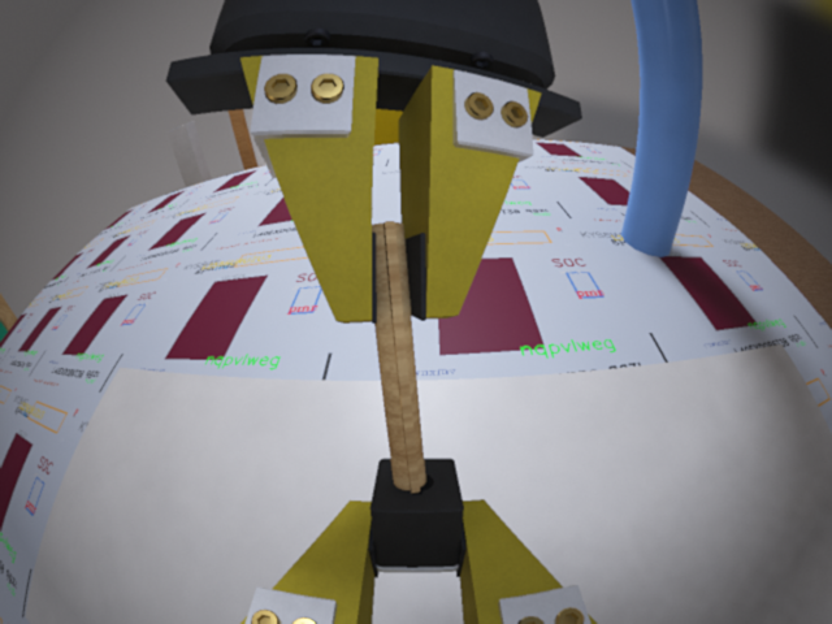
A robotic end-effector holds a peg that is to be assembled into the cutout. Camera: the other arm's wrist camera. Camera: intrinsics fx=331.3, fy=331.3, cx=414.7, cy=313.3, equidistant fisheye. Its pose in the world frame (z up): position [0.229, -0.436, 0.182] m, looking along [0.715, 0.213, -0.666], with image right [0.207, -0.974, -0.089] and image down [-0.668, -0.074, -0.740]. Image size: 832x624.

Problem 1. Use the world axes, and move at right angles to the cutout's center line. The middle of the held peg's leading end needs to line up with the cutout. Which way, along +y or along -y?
-y
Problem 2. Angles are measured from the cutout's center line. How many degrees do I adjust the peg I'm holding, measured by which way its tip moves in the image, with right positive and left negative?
-4°
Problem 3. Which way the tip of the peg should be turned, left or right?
It should be turned to the left.
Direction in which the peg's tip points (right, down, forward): [0.08, 0.99, 0.12]
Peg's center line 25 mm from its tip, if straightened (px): [408, 388]
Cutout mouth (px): [416, 481]
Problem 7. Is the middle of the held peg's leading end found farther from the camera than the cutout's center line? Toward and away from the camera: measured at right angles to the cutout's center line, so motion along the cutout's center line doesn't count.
No
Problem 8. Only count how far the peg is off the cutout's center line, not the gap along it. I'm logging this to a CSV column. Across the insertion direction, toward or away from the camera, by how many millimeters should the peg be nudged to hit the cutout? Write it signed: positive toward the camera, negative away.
-1.1
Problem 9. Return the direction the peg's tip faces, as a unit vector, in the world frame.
[-0.56, -0.13, -0.82]
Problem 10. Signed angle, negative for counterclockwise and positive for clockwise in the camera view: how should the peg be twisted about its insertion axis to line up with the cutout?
16°
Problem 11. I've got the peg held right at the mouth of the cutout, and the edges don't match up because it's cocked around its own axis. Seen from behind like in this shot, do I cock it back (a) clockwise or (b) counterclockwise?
a
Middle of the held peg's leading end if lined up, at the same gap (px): [416, 478]
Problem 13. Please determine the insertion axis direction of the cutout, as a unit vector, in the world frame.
[-0.58, -0.06, -0.81]
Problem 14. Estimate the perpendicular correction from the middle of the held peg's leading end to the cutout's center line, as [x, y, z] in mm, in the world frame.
[1.3, -1.4, -0.8]
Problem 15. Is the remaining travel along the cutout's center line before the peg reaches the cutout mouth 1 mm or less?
Yes
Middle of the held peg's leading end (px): [410, 481]
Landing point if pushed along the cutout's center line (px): [410, 484]
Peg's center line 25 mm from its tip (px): [399, 389]
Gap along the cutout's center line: 0.9 mm
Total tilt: 4°
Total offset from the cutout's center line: 2.0 mm
